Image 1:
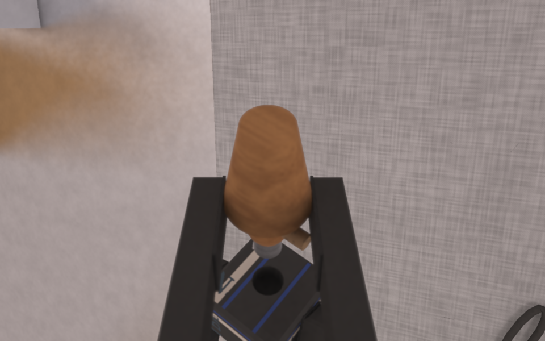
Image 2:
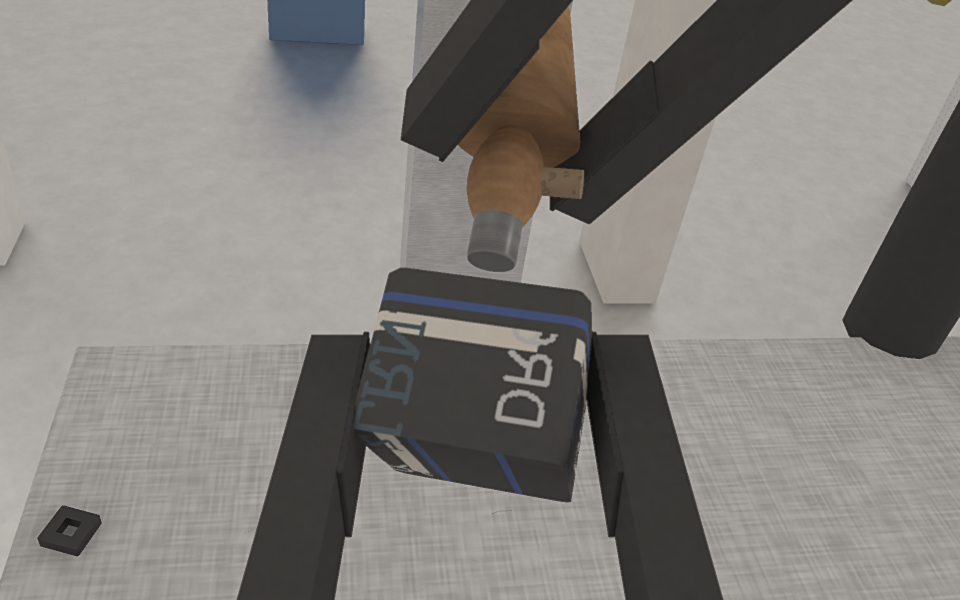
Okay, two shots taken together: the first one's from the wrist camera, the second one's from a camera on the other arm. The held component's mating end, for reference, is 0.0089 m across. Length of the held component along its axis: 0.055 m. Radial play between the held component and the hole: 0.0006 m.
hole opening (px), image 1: (268, 280)
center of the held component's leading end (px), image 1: (267, 246)
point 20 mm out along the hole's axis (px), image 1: (269, 250)
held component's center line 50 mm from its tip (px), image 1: (268, 139)
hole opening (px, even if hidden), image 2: (497, 317)
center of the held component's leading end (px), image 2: (490, 262)
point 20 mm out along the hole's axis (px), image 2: (518, 211)
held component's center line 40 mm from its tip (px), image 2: (525, 75)
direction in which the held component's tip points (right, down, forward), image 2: [-0.17, 0.92, -0.35]
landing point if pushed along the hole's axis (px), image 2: (477, 324)
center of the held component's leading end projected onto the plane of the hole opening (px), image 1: (266, 264)
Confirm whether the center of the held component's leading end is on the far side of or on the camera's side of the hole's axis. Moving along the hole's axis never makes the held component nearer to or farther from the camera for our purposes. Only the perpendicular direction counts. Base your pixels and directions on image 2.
far side
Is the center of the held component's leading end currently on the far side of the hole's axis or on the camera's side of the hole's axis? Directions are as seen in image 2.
far side
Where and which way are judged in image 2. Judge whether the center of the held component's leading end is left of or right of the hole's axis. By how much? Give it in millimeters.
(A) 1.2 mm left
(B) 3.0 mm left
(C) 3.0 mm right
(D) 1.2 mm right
B
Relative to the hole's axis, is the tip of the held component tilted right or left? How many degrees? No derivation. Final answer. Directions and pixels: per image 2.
right, 1 degree
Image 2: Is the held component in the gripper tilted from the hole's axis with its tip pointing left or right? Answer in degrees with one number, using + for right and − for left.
1
